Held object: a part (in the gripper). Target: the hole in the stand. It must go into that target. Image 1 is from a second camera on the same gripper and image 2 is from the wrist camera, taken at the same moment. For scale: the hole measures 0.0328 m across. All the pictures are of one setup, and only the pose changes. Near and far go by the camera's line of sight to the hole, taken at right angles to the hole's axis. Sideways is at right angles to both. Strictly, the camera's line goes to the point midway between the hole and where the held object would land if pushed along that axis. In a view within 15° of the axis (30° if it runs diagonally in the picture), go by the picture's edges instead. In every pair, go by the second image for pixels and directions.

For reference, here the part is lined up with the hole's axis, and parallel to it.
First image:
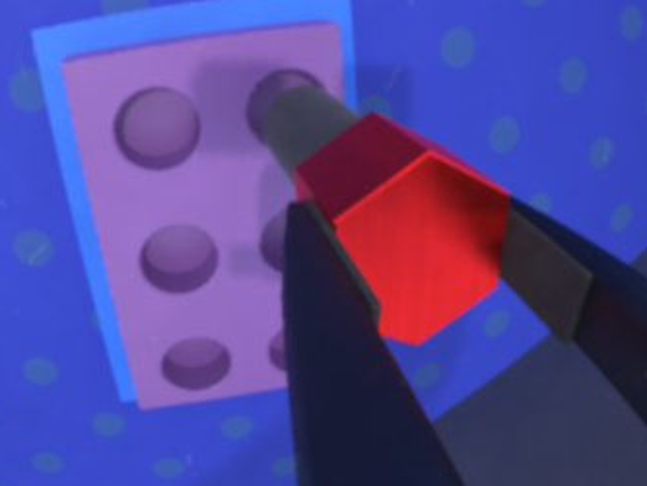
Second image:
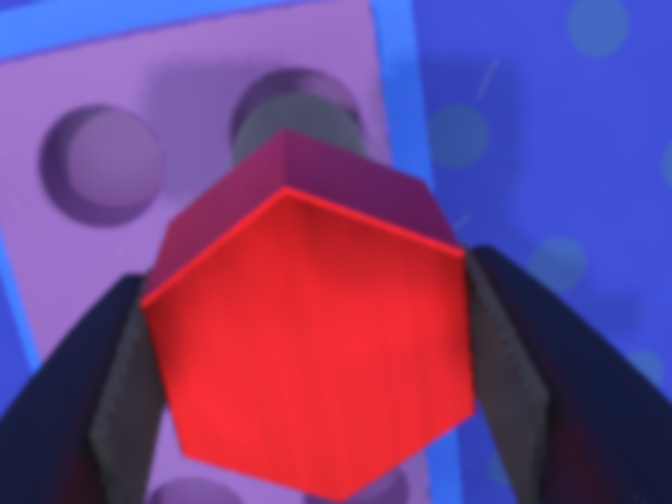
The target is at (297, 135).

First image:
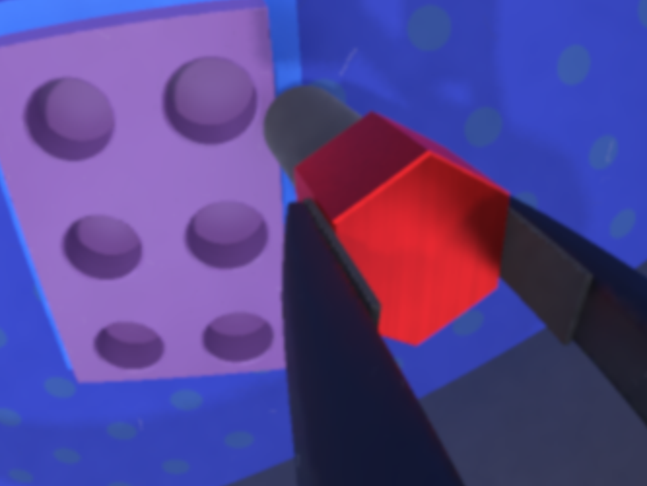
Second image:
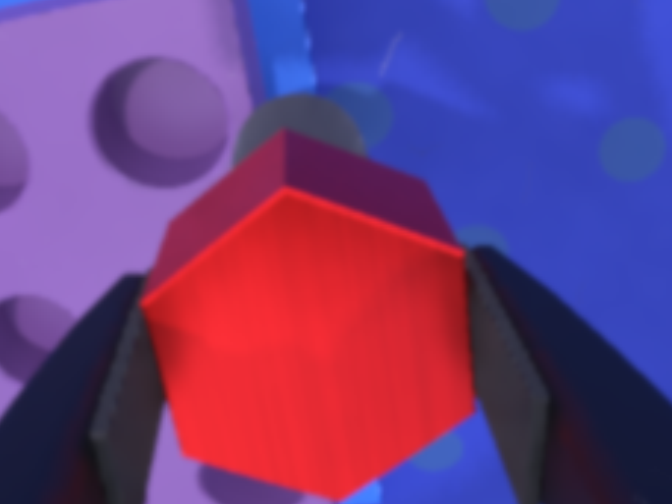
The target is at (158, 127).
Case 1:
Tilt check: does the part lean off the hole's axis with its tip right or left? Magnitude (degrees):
2° left

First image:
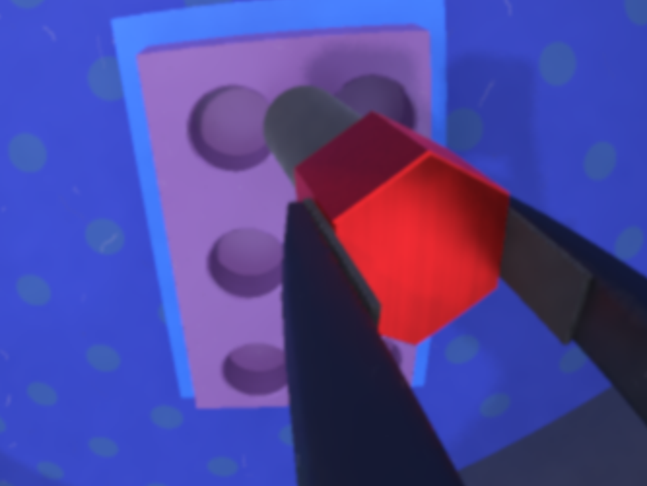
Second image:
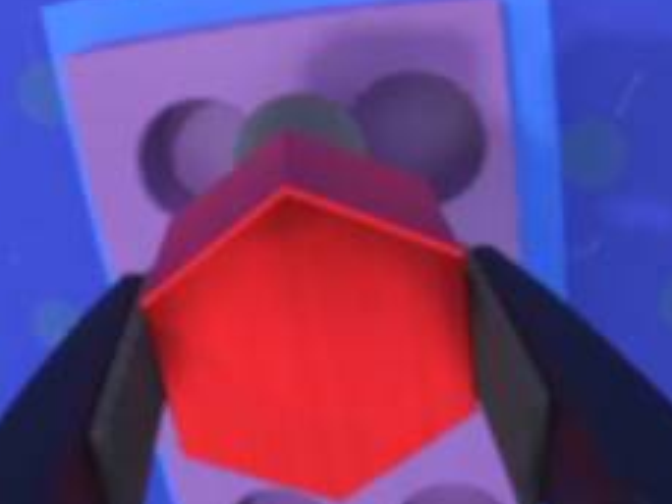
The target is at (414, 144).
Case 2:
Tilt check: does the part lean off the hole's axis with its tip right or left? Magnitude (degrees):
10° left
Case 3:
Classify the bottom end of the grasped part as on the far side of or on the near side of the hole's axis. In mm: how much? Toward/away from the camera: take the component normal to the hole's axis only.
11.0 mm to the far side
